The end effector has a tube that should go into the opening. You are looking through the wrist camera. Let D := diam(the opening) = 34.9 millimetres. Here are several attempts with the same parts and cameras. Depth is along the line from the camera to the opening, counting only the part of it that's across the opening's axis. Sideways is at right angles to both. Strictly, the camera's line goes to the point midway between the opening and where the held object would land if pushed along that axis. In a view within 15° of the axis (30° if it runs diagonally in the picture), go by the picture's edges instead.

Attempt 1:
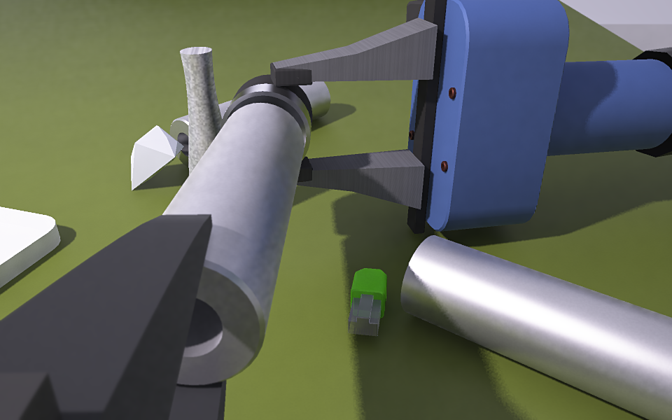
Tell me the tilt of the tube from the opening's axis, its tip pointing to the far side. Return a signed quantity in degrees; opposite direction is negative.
1
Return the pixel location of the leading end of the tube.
(262,143)
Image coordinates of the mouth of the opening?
(265,135)
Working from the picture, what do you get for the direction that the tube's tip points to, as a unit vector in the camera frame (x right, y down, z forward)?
[0.02, -0.42, 0.91]
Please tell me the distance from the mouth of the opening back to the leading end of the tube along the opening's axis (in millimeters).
9.9

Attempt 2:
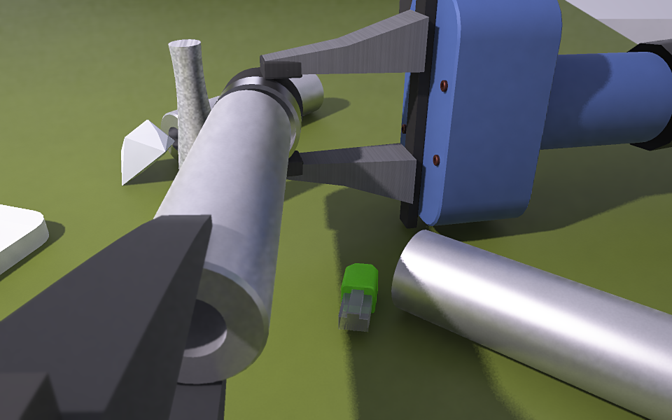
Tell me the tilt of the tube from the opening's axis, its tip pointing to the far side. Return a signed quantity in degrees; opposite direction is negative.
0
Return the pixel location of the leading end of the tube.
(249,131)
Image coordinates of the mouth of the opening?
(254,129)
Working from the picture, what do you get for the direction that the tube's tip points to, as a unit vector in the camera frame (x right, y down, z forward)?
[-0.03, -0.47, 0.88]
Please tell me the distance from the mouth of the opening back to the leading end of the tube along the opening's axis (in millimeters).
8.0

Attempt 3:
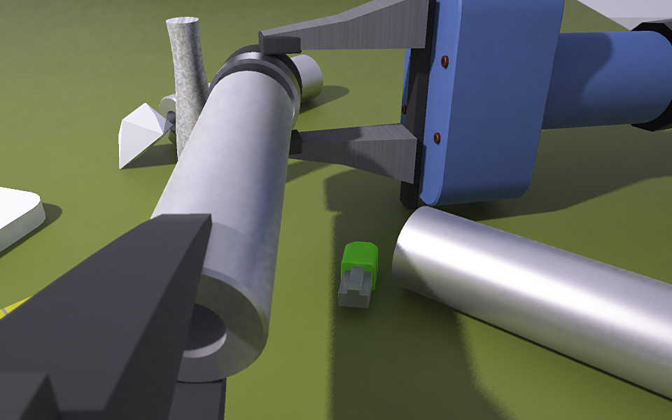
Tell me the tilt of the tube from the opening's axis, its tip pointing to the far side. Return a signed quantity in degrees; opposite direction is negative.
-4
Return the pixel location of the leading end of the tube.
(250,112)
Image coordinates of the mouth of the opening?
(253,105)
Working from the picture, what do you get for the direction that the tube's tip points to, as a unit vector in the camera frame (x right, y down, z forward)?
[-0.02, -0.53, 0.85]
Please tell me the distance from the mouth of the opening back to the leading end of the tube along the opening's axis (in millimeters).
10.2

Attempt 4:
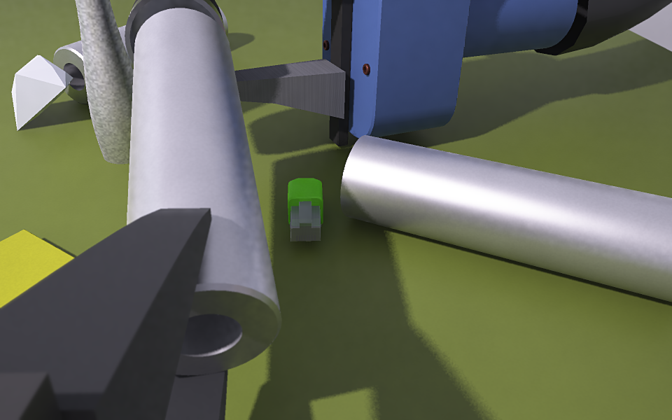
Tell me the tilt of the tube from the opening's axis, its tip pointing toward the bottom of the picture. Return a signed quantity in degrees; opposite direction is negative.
-14
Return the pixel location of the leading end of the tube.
(183,52)
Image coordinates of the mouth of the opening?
(177,42)
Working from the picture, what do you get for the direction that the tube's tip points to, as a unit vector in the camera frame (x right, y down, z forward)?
[-0.22, -0.69, 0.68]
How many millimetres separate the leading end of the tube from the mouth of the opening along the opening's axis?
Unclear from nearly end-on: about 12 to 37 mm. A look from the side would settle it.

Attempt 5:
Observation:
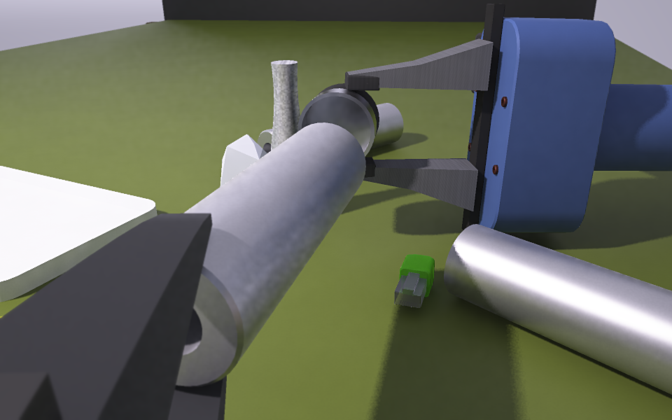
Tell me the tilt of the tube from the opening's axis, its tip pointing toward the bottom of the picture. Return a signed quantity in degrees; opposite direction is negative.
0
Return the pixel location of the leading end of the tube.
(325,163)
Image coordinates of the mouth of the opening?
(335,131)
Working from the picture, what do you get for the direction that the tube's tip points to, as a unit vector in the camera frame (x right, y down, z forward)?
[0.26, -0.35, 0.90]
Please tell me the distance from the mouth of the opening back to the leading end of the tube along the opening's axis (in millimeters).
51.5

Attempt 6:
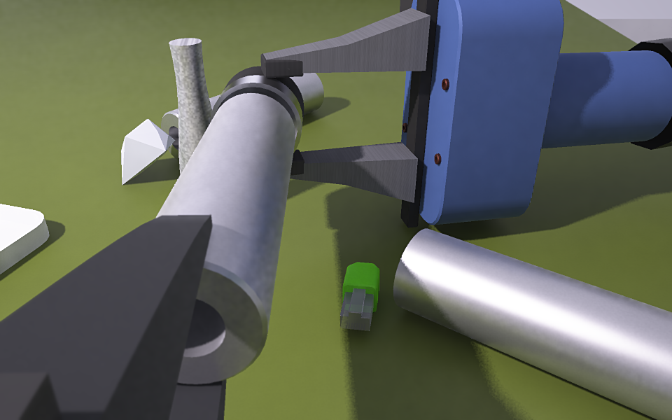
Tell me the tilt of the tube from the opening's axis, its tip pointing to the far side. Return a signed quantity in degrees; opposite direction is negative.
0
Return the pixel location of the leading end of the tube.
(253,134)
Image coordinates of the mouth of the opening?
(255,127)
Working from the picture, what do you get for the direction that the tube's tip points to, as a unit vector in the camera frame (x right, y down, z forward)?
[-0.02, -0.46, 0.89]
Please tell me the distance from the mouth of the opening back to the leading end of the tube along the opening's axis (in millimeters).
7.7

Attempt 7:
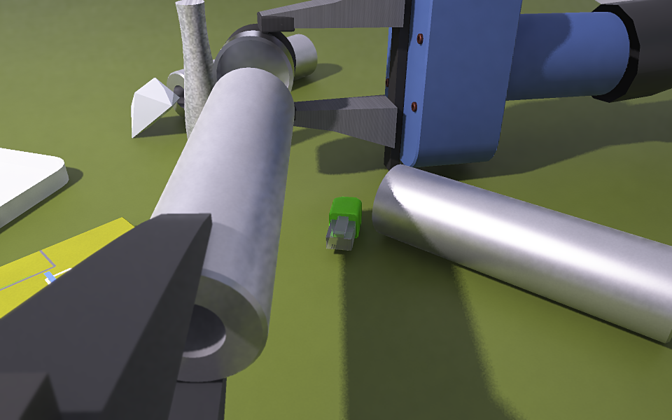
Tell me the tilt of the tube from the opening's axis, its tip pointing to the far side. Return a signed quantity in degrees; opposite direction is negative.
-3
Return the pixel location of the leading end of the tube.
(252,109)
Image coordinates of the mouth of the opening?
(253,77)
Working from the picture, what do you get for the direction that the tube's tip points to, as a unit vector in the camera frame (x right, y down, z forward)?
[-0.01, -0.54, 0.84]
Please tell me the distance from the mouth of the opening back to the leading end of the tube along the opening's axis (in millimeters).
50.5

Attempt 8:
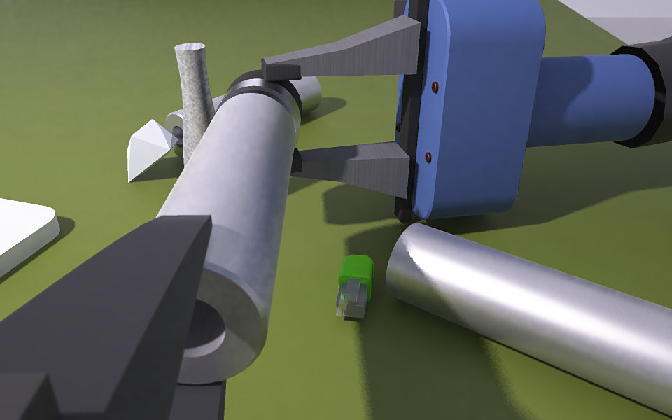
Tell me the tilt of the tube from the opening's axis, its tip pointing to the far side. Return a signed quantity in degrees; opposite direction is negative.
0
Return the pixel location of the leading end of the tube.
(253,134)
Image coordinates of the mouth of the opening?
(256,128)
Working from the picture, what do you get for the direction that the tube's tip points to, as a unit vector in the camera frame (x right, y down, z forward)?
[-0.02, -0.46, 0.89]
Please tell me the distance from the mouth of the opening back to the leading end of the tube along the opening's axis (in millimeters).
22.0
